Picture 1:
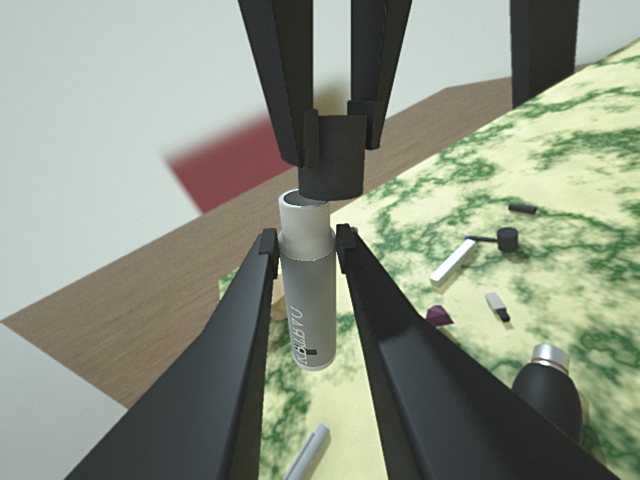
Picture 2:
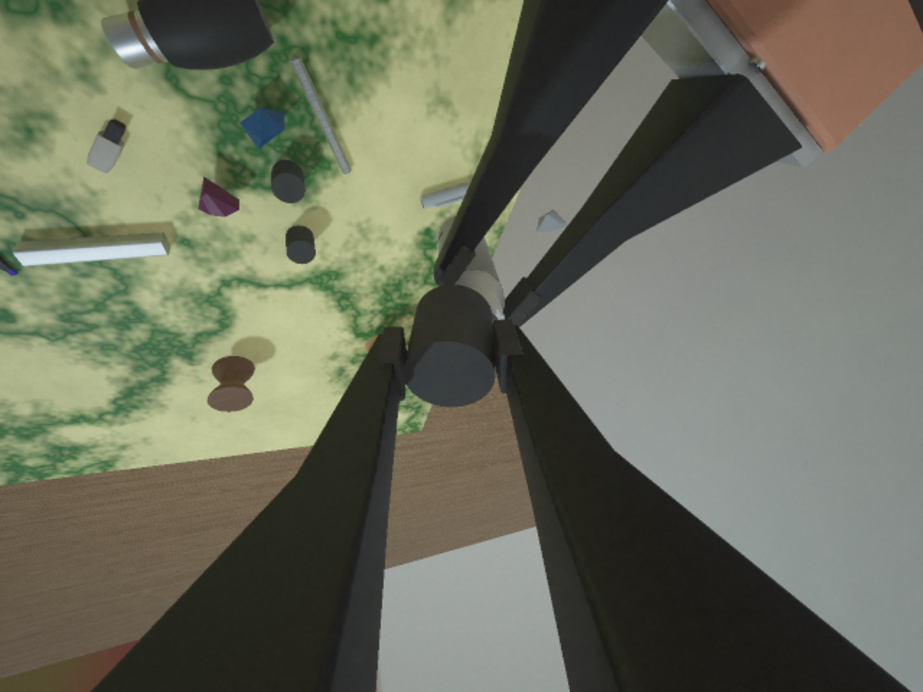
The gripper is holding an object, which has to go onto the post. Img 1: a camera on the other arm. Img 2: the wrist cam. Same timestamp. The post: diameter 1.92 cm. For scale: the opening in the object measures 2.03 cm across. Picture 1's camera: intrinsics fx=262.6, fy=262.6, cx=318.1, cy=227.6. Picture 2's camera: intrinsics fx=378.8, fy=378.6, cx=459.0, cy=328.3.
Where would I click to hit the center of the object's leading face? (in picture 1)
[330, 192]
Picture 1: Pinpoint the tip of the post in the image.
[304, 197]
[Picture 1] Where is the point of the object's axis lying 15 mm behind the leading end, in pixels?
[330, 149]
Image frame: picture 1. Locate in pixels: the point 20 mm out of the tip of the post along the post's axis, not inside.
[300, 141]
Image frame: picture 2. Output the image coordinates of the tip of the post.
[477, 330]
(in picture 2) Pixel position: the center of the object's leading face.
[453, 316]
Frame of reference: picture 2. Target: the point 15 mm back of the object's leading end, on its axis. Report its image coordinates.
[451, 348]
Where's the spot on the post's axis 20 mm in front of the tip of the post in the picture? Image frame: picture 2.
[484, 369]
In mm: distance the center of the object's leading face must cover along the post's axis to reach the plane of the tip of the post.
1.7 mm
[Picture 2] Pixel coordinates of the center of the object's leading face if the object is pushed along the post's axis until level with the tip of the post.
[453, 313]
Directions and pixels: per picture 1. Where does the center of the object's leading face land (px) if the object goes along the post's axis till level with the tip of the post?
[330, 196]
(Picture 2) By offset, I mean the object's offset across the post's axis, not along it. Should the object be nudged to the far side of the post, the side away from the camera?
Yes
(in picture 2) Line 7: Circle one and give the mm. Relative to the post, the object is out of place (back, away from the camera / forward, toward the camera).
Forward, toward the camera, 7.3 mm
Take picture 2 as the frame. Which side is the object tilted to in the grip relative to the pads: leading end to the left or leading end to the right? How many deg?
6 degrees right
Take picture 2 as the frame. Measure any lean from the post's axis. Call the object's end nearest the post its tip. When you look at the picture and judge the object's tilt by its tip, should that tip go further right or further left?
The tip should go further left.
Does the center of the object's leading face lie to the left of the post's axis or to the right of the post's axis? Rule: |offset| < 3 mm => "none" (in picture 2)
left
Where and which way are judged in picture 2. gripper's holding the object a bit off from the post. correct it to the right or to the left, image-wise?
to the right
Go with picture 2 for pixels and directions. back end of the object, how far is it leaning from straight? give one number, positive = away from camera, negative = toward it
+5°
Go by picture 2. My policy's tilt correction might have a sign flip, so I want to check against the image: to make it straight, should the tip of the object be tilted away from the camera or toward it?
The tip should be tilted away from the camera.
